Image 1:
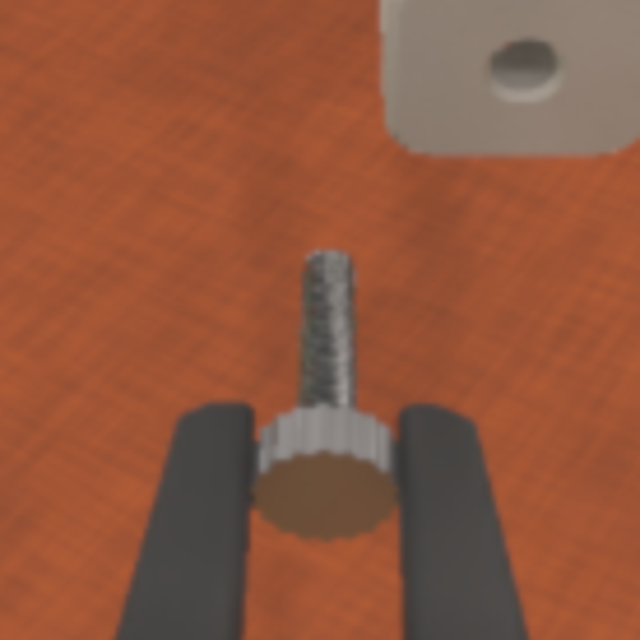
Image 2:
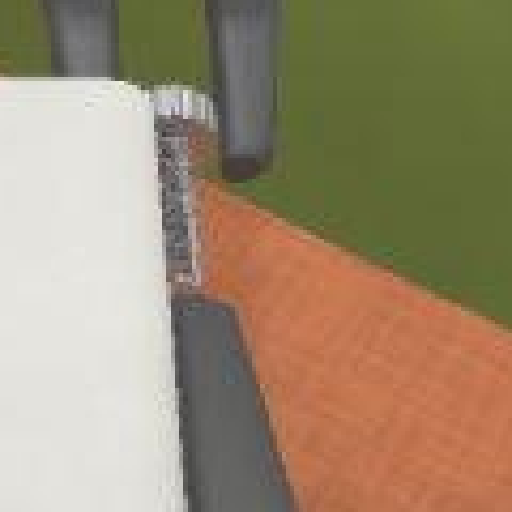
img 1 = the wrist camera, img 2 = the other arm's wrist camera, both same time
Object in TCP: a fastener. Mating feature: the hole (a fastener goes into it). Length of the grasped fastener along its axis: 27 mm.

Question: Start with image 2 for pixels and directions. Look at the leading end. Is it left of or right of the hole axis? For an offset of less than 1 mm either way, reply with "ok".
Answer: Right
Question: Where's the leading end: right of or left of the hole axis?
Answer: Right
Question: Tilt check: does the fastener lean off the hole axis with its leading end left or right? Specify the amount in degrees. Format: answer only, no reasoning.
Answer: Left, 1 deg
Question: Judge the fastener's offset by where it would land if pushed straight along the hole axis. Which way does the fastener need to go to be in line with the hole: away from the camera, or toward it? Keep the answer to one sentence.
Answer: It needs to go toward the camera.
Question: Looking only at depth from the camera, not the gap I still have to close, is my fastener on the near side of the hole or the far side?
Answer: It's on the far side.
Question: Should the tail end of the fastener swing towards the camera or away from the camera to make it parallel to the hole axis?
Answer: Away
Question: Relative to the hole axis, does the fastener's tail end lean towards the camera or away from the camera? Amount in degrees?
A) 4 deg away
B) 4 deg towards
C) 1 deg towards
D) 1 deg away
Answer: B
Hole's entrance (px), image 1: [525, 71]
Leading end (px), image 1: [329, 267]
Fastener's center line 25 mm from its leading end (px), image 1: [325, 474]
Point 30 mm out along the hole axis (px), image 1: [561, 344]
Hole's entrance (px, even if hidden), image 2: [34, 157]
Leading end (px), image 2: [180, 293]
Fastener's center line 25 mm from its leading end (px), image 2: [170, 133]
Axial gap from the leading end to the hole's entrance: 2 mm
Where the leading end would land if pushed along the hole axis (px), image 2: [181, 303]
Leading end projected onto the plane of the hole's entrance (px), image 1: [329, 254]
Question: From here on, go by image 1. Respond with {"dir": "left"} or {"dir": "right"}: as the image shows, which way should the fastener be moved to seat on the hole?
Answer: {"dir": "right"}
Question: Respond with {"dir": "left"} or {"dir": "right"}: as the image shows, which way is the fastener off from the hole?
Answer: {"dir": "left"}
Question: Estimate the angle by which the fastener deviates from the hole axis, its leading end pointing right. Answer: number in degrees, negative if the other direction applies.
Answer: 0
